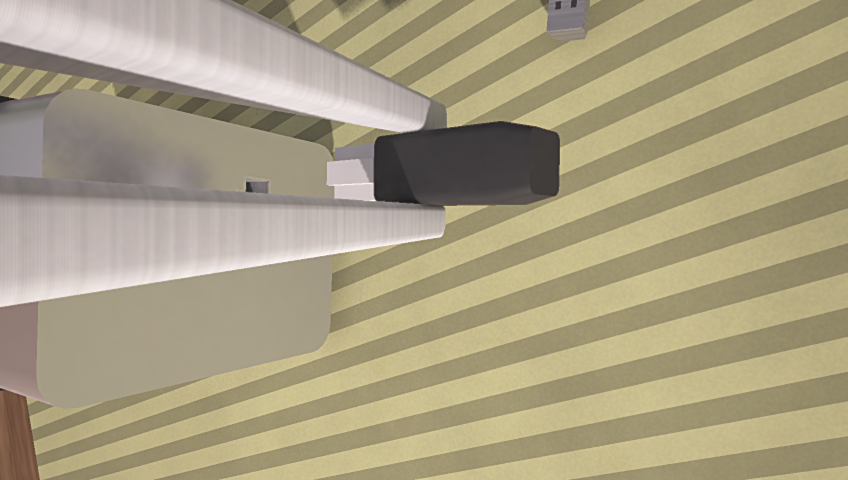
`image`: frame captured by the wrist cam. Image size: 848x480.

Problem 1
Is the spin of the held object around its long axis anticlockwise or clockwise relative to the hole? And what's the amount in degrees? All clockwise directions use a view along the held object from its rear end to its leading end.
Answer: Anticlockwise, 1°

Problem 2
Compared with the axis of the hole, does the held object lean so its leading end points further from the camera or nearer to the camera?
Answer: Further

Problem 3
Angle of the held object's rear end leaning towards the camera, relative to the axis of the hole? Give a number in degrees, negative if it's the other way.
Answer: 10

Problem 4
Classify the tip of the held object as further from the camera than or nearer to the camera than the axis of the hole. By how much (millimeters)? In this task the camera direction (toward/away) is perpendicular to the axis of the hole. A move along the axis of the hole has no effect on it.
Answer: Further, 2.7 mm

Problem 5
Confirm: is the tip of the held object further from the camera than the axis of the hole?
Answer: Yes

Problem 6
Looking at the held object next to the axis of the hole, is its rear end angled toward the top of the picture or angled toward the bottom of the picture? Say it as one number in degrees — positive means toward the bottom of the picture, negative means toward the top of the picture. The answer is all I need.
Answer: -1
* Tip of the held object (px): (345, 175)
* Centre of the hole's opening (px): (256, 204)
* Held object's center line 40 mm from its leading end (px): (496, 165)
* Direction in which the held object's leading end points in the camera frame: [-0.76, -0.03, 0.64]
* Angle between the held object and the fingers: 90°
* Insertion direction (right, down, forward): [-0.86, -0.03, 0.51]
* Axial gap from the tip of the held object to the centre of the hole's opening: 25.3 mm
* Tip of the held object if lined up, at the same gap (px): (338, 205)
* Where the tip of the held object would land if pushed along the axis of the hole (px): (264, 178)
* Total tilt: 10°
